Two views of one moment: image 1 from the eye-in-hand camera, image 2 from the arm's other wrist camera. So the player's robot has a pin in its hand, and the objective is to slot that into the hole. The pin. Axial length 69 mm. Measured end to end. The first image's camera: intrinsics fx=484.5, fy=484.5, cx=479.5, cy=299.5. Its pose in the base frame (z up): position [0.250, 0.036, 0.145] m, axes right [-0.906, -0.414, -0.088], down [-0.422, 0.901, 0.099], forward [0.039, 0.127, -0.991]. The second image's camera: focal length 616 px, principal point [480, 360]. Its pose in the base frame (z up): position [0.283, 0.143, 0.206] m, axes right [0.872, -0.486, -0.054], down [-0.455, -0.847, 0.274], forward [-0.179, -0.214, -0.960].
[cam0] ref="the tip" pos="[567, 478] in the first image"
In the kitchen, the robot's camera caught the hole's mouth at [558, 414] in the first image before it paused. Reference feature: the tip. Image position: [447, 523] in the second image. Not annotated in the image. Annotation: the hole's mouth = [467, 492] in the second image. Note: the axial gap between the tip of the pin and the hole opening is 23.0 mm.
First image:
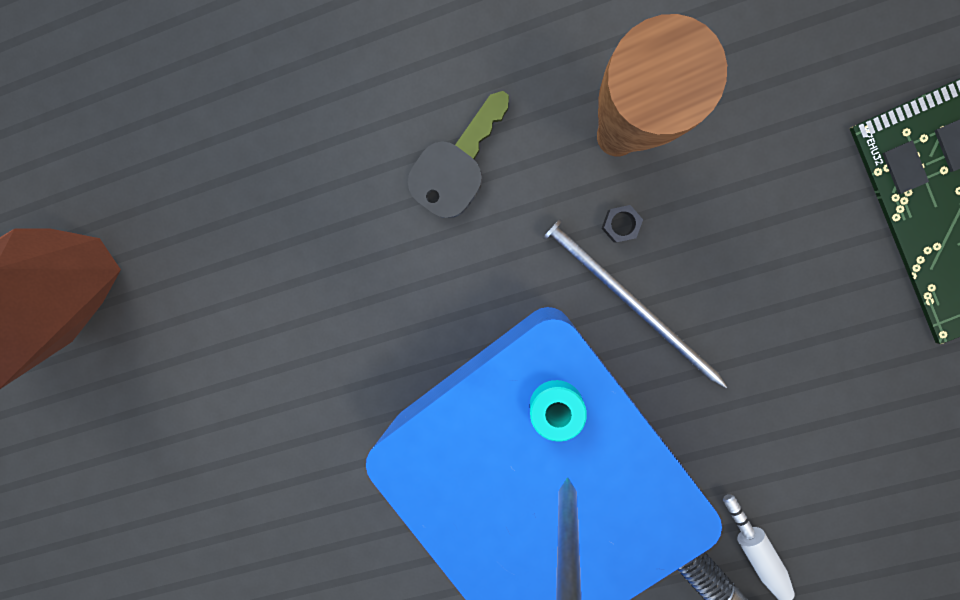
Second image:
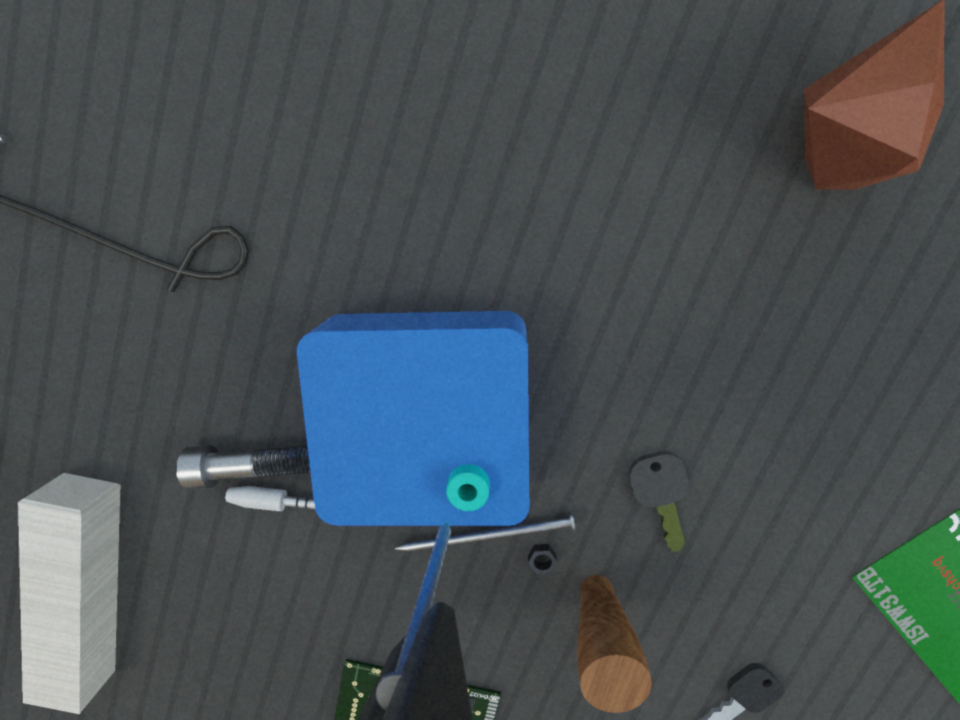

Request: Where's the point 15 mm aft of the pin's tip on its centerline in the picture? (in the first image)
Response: [568, 527]

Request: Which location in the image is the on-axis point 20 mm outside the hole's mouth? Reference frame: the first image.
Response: [565, 448]

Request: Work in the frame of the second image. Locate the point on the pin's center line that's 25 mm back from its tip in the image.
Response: [434, 566]

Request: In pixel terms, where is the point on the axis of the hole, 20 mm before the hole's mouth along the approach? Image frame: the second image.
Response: [462, 526]

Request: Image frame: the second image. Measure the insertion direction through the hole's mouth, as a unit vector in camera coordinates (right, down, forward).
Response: [0.05, -0.27, 0.96]

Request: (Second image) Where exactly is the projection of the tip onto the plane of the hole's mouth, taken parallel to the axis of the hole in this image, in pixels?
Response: [454, 484]

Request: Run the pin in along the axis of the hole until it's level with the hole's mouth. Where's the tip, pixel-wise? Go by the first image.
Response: [559, 434]

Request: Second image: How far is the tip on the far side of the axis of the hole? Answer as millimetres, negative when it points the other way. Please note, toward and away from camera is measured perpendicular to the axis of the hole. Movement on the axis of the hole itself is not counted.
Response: -2.0

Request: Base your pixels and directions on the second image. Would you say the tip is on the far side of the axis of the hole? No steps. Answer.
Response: No

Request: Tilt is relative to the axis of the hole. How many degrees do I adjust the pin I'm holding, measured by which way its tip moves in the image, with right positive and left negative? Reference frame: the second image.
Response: -2°

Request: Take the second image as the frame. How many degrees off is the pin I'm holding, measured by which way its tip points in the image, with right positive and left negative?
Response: 2°

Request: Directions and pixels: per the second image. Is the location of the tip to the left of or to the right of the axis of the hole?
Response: Left

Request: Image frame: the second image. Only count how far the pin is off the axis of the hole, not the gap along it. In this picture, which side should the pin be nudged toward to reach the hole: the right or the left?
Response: It should be nudged toward the right.

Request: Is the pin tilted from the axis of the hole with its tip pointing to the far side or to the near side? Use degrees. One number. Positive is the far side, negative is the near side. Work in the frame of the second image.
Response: 6

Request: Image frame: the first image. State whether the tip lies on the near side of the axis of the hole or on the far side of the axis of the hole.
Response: Far side

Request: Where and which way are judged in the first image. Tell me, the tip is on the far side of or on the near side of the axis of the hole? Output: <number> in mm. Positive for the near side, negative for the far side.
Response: -4.8
